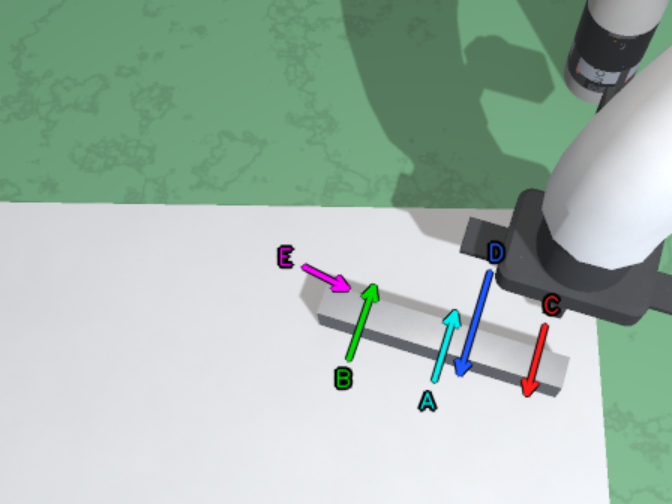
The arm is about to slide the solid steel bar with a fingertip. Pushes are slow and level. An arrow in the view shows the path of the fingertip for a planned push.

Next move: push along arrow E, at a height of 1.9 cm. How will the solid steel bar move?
It slides along with almost no turn.
